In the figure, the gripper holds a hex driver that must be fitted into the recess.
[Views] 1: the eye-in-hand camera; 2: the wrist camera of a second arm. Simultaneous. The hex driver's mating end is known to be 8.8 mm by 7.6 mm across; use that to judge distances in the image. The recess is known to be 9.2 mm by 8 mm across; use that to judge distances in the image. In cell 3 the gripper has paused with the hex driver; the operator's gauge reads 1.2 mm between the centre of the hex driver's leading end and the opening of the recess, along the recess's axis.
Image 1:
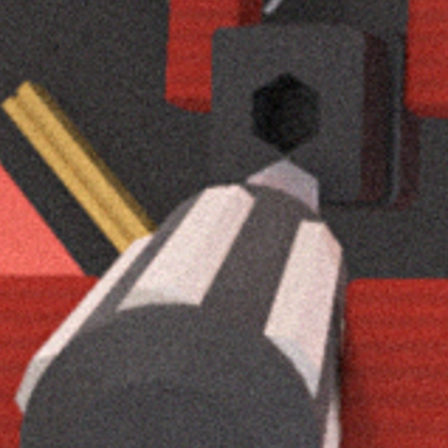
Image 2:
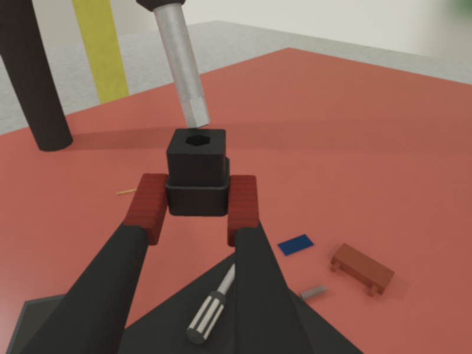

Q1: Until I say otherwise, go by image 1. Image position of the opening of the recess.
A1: (285,113)
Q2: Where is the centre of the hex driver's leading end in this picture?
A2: (283,197)
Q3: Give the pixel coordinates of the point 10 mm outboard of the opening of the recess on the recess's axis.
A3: (256,109)
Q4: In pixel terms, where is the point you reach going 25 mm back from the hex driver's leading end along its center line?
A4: (263,243)
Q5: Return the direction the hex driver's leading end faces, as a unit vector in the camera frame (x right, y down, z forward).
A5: [0.00, -0.27, 0.96]
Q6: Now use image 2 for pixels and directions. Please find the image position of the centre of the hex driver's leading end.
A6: (199,125)
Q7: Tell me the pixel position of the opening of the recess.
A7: (198,140)
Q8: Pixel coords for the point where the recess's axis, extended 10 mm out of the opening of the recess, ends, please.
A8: (196,111)
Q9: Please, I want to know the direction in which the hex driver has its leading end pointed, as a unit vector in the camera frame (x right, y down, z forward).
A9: [0.22, 0.90, 0.39]
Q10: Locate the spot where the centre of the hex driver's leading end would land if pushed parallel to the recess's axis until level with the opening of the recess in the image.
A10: (199,128)
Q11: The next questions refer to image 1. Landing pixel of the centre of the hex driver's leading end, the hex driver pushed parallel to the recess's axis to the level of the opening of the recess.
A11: (287,197)
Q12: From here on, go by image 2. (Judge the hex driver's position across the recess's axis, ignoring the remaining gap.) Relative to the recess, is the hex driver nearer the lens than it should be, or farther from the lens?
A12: Farther
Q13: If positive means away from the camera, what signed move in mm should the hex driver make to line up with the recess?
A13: -9.3 mm
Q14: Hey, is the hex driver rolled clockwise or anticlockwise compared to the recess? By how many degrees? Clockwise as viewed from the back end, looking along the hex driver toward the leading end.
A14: 2° clockwise
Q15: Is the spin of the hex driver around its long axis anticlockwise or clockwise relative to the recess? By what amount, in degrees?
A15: 2° clockwise
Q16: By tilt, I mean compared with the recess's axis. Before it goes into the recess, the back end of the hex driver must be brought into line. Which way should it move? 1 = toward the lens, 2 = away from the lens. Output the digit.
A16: 1
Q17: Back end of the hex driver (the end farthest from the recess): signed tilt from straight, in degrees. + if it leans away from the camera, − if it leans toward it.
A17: 11°
